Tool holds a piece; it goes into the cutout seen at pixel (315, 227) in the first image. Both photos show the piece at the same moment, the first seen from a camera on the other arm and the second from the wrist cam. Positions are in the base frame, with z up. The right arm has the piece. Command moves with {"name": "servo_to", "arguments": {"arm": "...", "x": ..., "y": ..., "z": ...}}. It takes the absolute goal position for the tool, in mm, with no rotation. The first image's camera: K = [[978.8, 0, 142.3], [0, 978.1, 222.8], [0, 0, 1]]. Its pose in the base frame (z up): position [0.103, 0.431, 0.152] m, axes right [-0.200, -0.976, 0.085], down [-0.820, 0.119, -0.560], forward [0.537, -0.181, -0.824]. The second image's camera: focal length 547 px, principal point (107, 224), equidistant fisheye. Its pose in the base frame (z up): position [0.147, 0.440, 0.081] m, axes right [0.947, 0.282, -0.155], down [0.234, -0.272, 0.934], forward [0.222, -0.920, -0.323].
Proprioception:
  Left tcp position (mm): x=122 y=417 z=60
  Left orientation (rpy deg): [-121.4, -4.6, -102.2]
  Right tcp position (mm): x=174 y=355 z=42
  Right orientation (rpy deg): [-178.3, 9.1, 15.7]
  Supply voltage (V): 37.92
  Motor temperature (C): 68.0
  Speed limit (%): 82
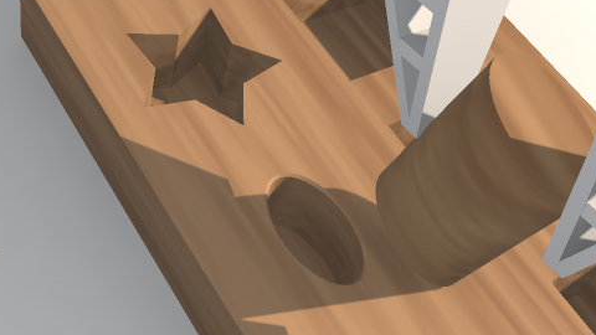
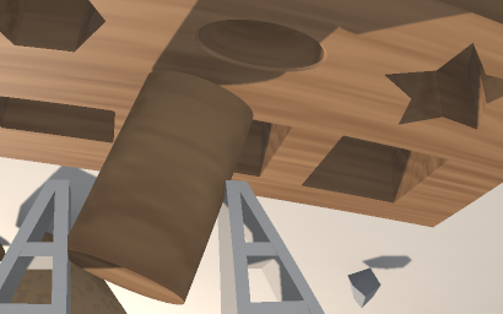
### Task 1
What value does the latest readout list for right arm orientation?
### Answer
[-178.3, 9.1, 15.7]
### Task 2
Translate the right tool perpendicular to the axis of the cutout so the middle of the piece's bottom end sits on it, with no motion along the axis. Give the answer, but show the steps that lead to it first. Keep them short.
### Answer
Now at x=174 y=355 z=42
Move by x=5 y=16 z=0
x: 174 + 5 = 179
y: 355 + 16 = 371
z: 42 + 0 = 42
Answer: {"name": "servo_to", "arguments": {"arm": "right", "x": 179, "y": 371, "z": 42}}
